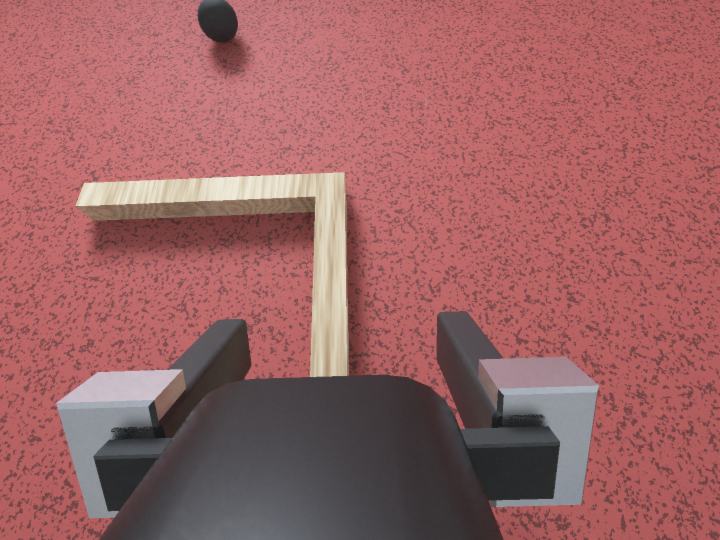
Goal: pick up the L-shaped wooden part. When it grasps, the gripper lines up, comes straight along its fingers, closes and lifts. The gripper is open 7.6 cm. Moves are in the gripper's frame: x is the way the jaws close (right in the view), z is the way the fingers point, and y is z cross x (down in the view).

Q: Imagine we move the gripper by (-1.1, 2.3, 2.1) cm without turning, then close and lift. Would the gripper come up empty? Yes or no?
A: No
